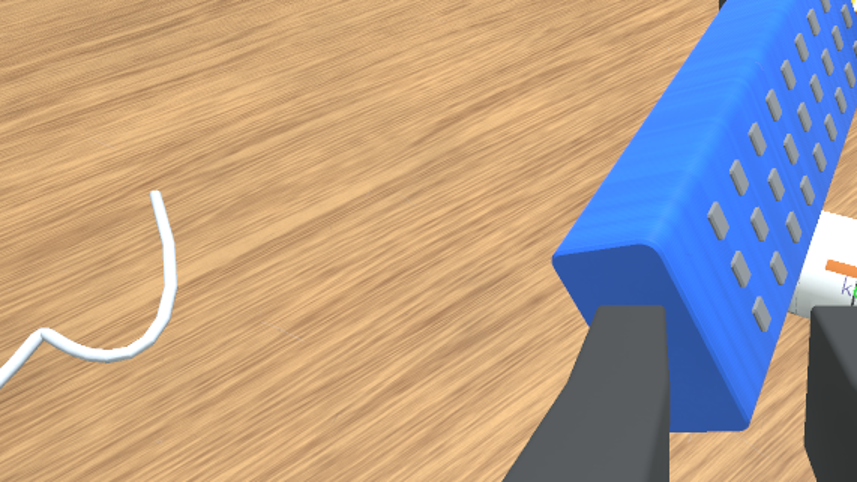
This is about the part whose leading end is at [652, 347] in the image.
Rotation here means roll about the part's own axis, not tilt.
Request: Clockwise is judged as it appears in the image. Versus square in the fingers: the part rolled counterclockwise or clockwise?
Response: counterclockwise
